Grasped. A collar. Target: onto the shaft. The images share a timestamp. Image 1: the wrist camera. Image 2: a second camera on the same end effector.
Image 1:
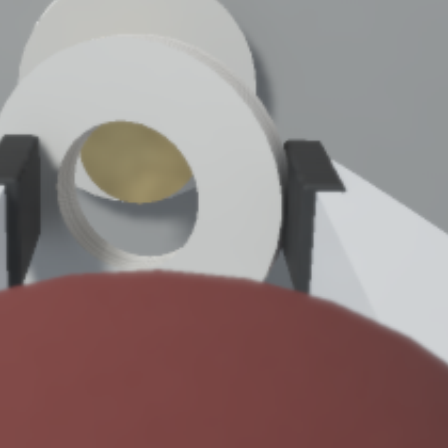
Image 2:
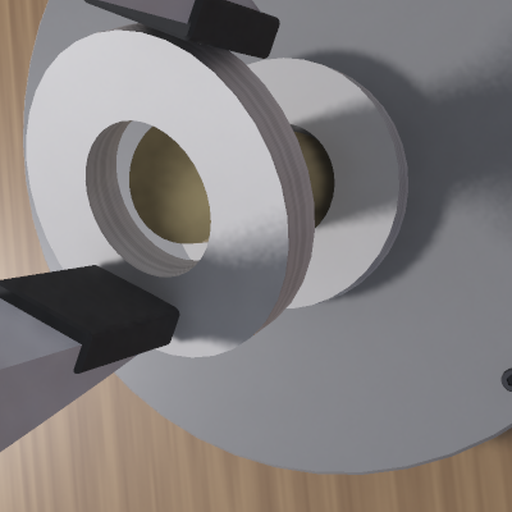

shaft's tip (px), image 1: [140, 145]
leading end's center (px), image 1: [141, 185]
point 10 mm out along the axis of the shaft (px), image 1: [141, 162]
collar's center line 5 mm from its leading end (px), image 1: [131, 192]
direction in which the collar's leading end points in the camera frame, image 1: [0.35, -0.19, 0.92]
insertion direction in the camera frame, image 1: [-0.03, -0.30, 0.95]
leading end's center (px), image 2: [175, 185]
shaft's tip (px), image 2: [185, 178]
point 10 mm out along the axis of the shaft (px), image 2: [157, 176]
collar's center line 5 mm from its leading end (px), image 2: [155, 195]
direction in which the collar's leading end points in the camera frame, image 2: [0.57, -0.29, 0.77]
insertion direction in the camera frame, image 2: [0.40, 0.04, 0.92]
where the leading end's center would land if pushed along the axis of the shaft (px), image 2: [205, 186]
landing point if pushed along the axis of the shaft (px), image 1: [140, 166]
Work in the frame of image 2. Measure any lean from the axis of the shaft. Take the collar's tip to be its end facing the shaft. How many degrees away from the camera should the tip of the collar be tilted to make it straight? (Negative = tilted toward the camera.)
12°
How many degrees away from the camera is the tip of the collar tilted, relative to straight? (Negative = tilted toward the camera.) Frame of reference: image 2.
-12°
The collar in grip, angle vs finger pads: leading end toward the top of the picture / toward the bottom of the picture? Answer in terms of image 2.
up
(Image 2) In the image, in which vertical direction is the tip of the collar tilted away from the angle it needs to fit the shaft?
Up
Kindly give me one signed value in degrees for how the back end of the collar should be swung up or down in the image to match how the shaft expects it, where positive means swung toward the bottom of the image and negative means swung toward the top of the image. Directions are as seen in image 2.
-19°
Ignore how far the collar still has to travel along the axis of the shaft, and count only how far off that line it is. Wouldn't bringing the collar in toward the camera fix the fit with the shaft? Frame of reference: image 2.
No
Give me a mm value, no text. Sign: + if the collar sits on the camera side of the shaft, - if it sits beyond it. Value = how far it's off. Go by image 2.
4.1
